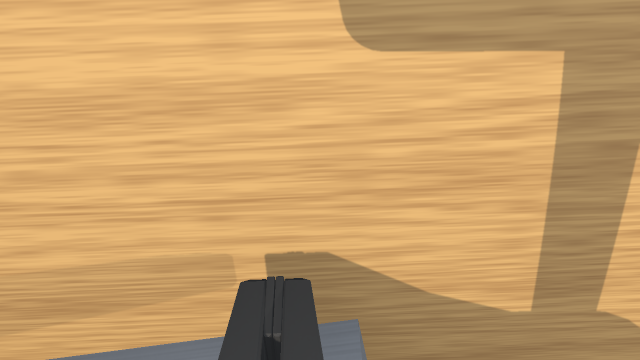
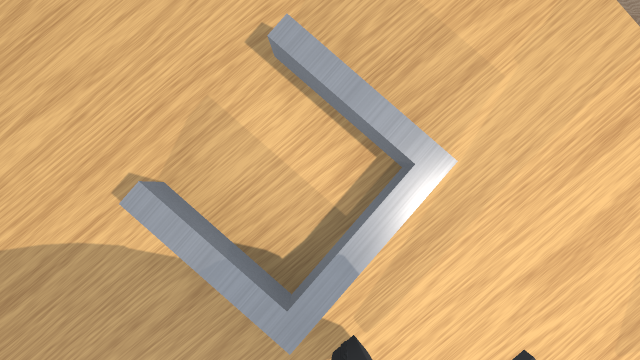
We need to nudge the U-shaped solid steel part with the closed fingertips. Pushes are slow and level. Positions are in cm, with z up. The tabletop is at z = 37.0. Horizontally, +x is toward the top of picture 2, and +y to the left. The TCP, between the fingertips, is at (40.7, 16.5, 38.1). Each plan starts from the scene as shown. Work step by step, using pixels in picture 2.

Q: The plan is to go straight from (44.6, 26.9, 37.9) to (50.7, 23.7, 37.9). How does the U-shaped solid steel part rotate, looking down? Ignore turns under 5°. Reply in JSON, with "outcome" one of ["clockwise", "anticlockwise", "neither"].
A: Center of mass: (311, 200)
Path: (171, 283) to (227, 179)
Looking along the push, its line passes 5.0 cm left of the center of mass.
Pushing on the left turns it clockwise.
Answer: {"outcome": "clockwise"}

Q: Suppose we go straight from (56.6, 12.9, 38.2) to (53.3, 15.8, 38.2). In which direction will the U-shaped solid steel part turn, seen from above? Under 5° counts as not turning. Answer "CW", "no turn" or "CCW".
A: Center of mass: (311, 200)
Path: (411, 78) to (361, 134)
Looking along the push, its line passes 0.3 cm right of the center of mass.
That leaves almost no lever to turn it.
Answer: no turn

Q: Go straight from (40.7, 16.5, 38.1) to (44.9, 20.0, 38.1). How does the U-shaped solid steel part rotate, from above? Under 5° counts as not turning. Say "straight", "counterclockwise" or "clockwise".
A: Center of mass: (311, 200)
Path: (349, 351) to (289, 277)
Looking along the push, its line passes 3.8 cm left of the center of mass.
Pushing on the left turns it clockwise.
Answer: clockwise

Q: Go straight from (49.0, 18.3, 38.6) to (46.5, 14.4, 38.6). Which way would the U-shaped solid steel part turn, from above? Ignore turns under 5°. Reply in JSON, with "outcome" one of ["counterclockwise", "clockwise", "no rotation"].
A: Center of mass: (311, 200)
Path: (318, 207) to (386, 251)
Looking along the push, its line passes 0.1 cm right of the center of mass.
That leaves almost no lever to turn it.
Answer: {"outcome": "no rotation"}

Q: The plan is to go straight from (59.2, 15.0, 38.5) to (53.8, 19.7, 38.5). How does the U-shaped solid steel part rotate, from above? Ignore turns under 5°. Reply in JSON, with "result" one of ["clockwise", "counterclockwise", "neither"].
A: Center of mass: (311, 200)
Path: (375, 31) to (293, 125)
Looking along the push, its line passes 3.6 cm right of the center of mass.
Pushing on the right turns it counterclockwise.
Answer: {"result": "counterclockwise"}

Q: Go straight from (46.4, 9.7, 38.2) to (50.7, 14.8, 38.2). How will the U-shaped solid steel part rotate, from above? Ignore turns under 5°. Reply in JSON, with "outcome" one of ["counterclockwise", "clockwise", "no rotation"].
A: Center of mass: (311, 200)
Path: (466, 253) to (377, 178)
Looking along the push, its line passes 3.5 cm right of the center of mass.
Pushing on the right turns it counterclockwise.
Answer: {"outcome": "counterclockwise"}
